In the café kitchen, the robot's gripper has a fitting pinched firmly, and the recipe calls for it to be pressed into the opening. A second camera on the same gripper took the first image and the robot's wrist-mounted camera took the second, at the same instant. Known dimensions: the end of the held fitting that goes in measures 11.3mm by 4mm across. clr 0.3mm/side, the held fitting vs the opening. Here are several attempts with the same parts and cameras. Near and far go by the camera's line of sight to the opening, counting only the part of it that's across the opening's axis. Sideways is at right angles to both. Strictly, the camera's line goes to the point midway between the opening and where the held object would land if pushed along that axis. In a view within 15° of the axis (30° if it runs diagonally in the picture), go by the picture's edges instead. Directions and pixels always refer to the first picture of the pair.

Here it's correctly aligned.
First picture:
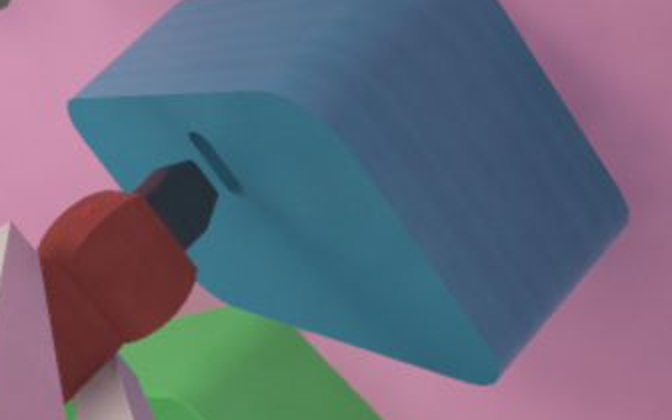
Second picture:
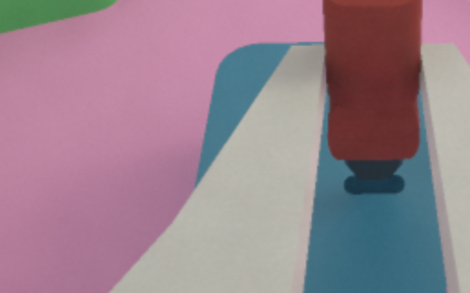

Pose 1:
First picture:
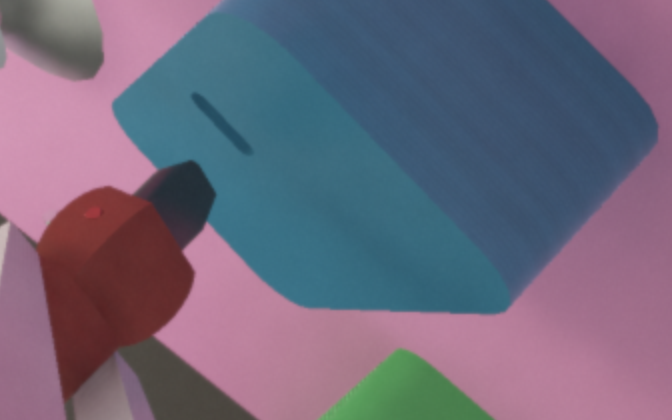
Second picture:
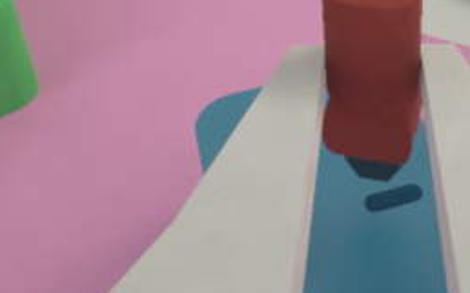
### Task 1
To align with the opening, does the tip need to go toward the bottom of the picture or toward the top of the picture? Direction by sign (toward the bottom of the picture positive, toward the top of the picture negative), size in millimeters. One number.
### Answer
-3.4
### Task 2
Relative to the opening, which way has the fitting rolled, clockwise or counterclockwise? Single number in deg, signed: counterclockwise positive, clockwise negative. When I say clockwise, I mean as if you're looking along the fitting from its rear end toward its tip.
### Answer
-29
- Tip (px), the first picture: (203, 178)
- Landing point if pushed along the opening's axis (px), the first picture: (238, 143)

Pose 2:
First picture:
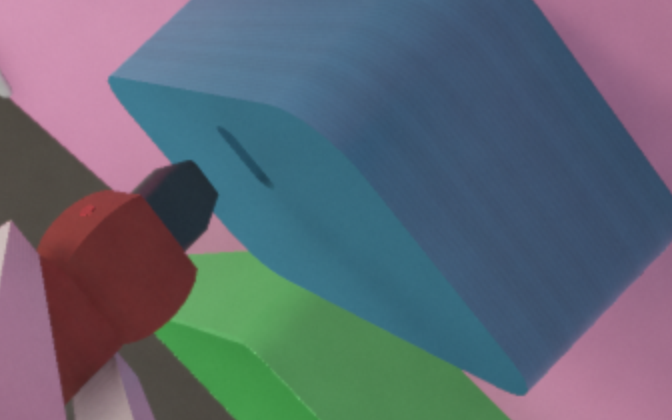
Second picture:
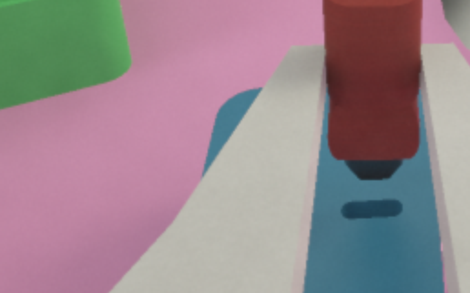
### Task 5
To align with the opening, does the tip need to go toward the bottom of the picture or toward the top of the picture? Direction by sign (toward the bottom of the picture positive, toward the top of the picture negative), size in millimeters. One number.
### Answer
2.1
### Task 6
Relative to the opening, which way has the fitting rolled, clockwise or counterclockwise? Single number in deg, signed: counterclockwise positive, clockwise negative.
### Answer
0
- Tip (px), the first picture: (203, 178)
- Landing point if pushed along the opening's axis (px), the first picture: (231, 150)

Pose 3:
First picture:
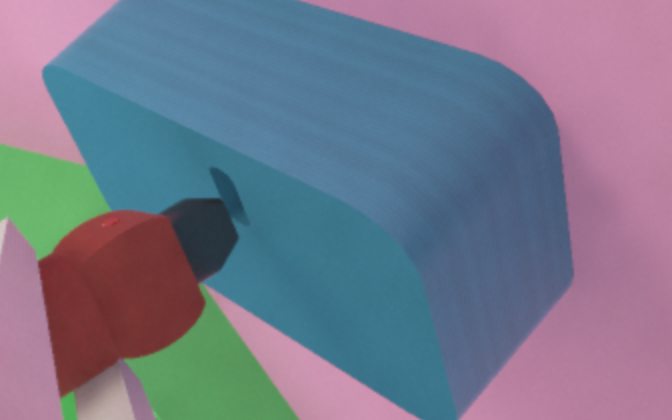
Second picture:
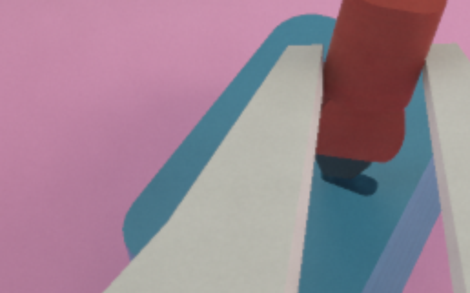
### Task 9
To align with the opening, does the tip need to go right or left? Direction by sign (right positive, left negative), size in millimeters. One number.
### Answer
-1.8
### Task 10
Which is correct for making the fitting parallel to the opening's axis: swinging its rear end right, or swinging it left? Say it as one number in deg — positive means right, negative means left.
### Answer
12
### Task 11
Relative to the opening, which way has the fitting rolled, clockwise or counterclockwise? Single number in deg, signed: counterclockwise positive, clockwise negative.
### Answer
26
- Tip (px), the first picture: (227, 219)
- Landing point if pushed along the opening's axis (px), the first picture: (238, 207)

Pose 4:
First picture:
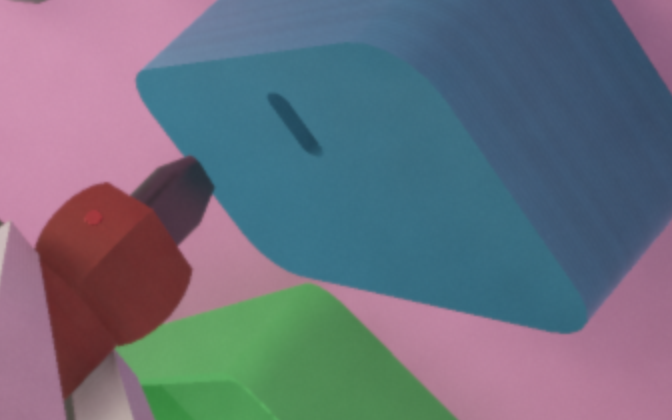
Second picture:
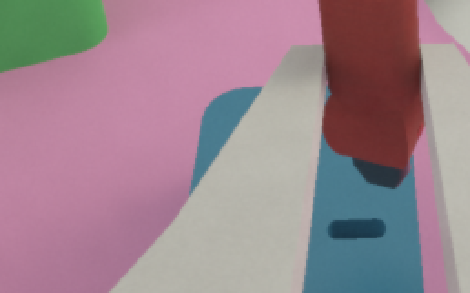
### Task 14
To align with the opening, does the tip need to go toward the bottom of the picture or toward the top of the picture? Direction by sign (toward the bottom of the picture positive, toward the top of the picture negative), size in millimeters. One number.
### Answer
4.3
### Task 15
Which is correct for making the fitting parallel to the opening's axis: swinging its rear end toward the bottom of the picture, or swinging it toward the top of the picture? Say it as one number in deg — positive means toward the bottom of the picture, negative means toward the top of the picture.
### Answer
-1
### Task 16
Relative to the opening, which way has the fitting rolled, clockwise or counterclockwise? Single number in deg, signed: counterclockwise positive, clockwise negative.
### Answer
-23
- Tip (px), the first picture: (202, 172)
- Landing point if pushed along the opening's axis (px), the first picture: (279, 96)
